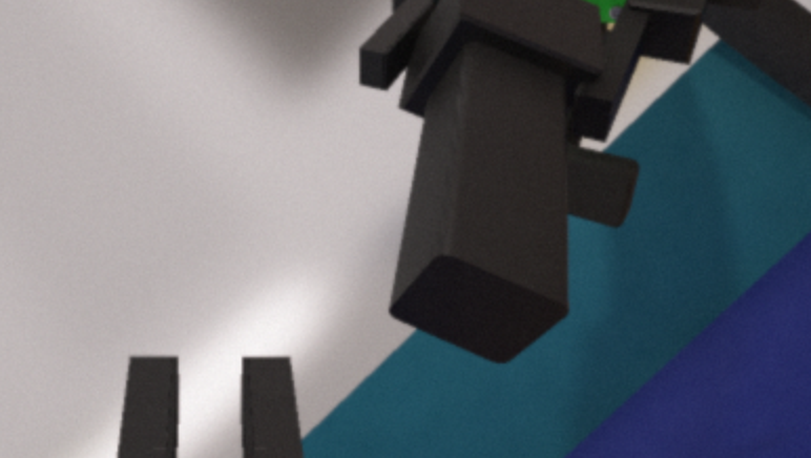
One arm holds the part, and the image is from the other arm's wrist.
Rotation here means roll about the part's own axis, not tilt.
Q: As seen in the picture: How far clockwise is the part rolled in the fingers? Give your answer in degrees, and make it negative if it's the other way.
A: 27
